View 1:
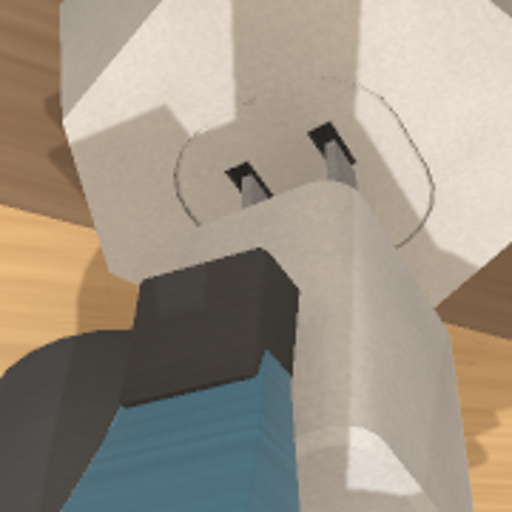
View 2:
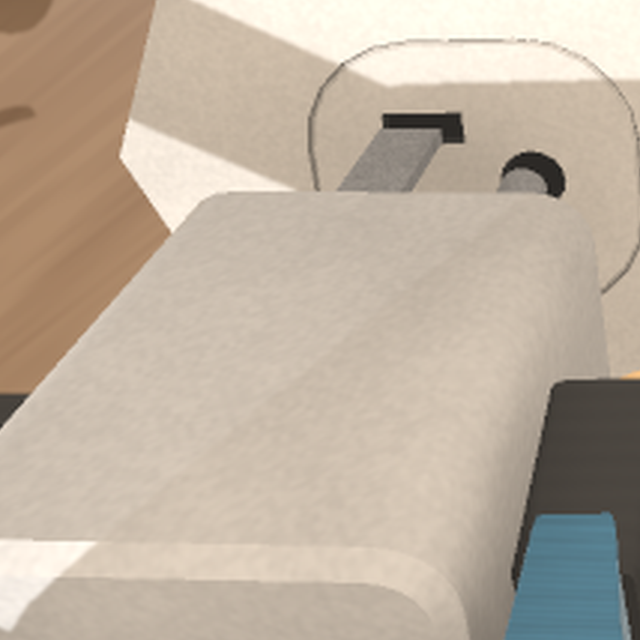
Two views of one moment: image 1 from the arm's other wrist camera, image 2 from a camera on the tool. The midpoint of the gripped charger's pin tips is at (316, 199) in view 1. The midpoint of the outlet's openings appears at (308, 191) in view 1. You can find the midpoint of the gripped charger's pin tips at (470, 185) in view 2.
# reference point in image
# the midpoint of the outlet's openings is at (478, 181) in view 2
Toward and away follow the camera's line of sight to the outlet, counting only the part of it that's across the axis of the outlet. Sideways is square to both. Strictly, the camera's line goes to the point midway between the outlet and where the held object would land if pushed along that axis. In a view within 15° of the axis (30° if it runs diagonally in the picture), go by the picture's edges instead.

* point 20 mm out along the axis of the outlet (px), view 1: (329, 292)
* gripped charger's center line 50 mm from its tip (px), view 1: (330, 489)
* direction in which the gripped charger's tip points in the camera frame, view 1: [-0.10, -0.78, 0.62]
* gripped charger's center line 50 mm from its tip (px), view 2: (247, 594)
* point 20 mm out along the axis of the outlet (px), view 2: (423, 285)
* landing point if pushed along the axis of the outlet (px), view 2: (476, 174)
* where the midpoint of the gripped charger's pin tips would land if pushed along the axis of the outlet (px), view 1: (313, 188)
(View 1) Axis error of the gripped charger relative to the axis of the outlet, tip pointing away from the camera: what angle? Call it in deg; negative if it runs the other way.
1
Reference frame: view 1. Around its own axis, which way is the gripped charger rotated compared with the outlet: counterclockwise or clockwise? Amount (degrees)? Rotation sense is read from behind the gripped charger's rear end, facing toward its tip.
0°
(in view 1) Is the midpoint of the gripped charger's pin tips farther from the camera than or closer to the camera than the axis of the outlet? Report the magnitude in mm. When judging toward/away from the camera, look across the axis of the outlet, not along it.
closer, 0.4 mm
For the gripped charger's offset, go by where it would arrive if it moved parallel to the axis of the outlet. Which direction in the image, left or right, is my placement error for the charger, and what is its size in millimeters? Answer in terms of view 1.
Right, 0.8 mm
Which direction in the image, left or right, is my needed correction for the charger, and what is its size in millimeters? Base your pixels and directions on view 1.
Left, 0.8 mm
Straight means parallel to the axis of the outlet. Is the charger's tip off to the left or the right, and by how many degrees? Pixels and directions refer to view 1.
The right, 6°
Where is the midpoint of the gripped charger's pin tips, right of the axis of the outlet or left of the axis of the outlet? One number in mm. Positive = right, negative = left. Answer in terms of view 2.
-0.6
